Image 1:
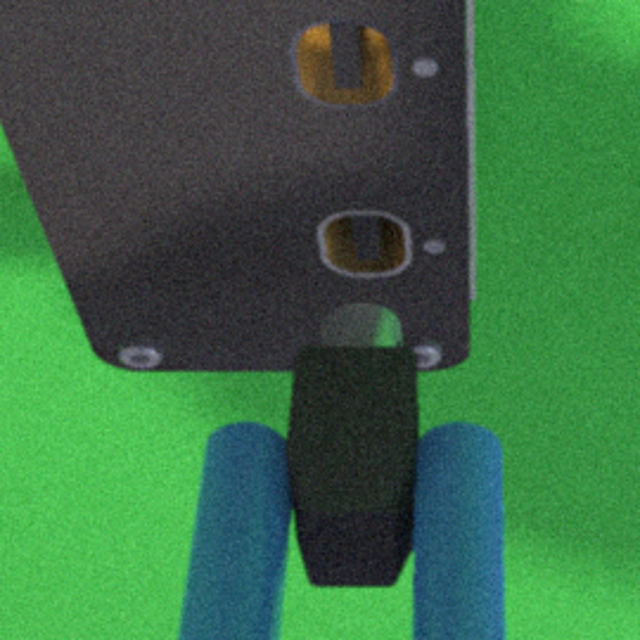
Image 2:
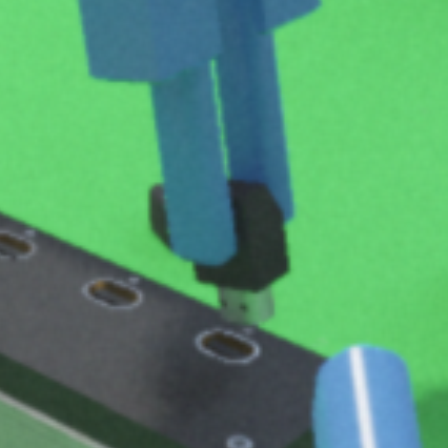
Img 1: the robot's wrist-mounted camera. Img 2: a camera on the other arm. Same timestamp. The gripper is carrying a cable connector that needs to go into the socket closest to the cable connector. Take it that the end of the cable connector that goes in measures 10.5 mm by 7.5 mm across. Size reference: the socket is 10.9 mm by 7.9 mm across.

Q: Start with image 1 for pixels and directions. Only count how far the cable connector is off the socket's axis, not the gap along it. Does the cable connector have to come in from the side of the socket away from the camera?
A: Yes
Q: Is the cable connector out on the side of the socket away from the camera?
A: Yes
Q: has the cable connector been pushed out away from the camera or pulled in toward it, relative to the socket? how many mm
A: pushed out away from the camera, 3.9 mm
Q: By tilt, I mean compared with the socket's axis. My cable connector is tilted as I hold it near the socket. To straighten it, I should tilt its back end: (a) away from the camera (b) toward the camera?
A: a
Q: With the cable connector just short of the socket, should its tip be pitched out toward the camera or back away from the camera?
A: Out toward the camera
